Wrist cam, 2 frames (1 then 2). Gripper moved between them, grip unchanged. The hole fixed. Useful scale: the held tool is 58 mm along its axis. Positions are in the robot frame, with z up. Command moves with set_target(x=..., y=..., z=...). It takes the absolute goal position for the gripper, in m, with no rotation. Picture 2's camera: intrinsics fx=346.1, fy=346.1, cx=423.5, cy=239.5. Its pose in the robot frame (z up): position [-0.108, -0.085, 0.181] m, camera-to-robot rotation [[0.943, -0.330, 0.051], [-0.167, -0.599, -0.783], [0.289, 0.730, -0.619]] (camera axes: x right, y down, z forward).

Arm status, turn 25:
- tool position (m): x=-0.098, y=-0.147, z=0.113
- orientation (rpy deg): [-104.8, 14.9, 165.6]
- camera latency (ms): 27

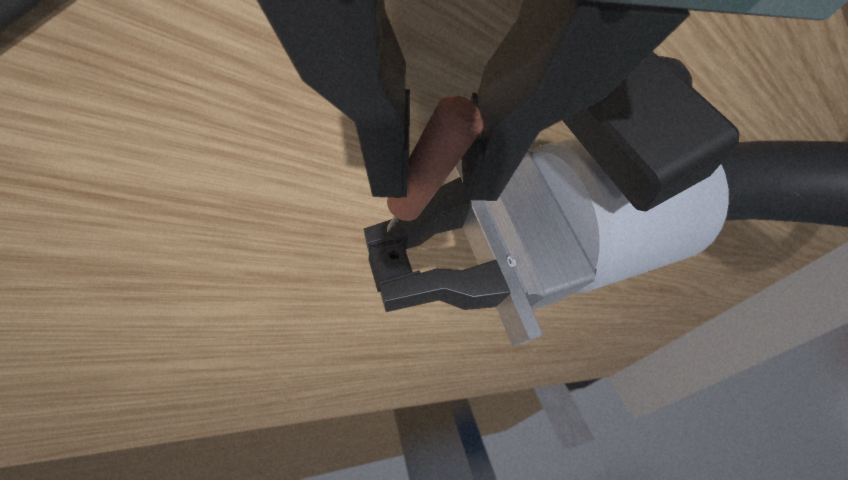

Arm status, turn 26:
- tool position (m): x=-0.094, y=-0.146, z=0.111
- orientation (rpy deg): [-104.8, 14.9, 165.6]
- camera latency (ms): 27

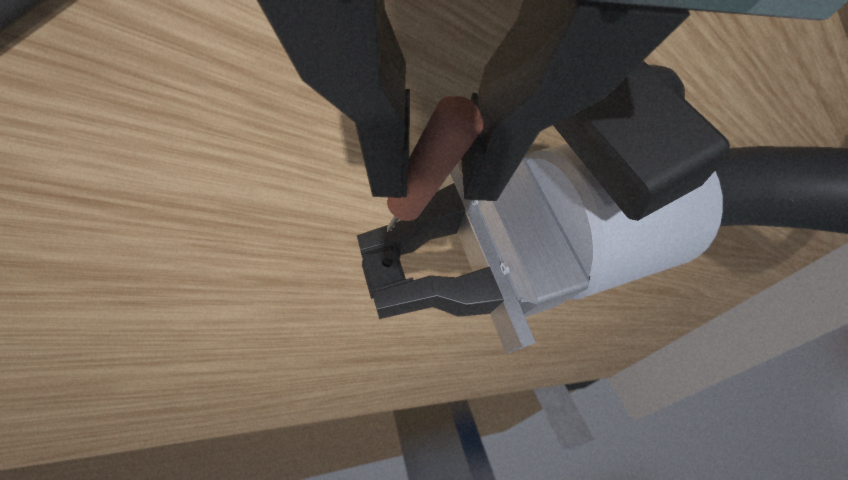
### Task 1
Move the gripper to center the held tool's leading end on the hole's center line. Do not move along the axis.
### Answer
set_target(x=-0.091, y=-0.147, z=0.112)
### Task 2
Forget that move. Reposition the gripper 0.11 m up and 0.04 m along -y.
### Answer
set_target(x=-0.094, y=-0.186, z=0.221)
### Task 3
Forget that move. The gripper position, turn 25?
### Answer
x=-0.098, y=-0.147, z=0.113
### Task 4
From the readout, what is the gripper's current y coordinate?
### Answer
-0.146 m
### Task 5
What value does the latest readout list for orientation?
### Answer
[-104.8, 14.9, 165.6]
